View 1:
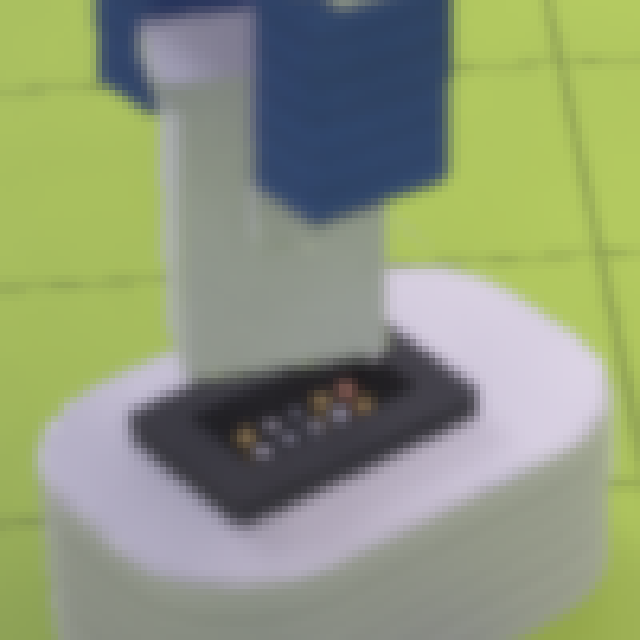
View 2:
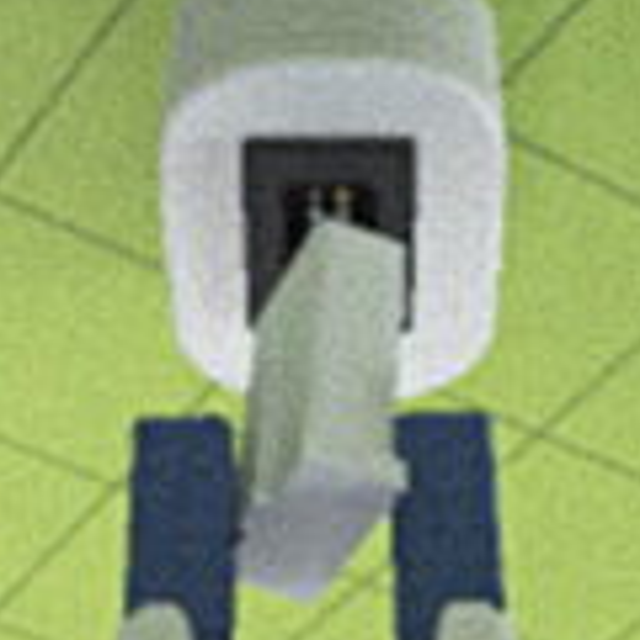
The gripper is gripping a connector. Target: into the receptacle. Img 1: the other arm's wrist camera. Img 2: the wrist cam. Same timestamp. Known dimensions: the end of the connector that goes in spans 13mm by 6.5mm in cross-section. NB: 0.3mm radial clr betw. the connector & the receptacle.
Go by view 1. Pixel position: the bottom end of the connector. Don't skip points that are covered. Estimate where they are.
[276, 339]

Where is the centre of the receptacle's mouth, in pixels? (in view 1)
[304, 401]

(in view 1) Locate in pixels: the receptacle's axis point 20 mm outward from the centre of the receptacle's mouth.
[292, 137]

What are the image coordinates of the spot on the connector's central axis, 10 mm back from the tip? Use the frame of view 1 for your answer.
[274, 210]

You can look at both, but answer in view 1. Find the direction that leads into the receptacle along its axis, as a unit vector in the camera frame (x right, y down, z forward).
[-0.02, 0.84, 0.54]

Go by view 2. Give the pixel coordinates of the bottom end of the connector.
[327, 286]

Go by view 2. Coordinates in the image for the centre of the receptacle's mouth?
[329, 248]

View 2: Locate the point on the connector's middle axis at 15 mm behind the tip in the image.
[315, 445]

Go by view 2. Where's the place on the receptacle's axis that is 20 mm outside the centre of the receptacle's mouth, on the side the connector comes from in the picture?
[328, 455]

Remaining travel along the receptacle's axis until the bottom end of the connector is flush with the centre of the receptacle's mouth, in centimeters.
0.58 cm

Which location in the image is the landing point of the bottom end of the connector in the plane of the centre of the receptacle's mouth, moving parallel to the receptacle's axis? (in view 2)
[328, 229]

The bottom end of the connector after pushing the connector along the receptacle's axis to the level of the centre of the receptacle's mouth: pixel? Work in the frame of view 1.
[280, 413]

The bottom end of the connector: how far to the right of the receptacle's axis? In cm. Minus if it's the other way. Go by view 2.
-0.01

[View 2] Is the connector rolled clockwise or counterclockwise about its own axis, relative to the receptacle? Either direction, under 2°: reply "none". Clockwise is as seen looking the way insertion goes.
Clockwise

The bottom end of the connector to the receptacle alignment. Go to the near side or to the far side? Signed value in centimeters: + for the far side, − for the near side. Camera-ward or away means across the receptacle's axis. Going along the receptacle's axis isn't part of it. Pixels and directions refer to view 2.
+0.20

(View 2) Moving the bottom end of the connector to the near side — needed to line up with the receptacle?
No

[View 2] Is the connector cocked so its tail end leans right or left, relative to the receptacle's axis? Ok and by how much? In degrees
2.9° left

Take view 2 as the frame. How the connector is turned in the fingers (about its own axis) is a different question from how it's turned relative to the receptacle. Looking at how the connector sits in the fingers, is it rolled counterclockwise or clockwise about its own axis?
Clockwise

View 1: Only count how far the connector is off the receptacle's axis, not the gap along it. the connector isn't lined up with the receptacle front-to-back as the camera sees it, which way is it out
forward, toward the camera
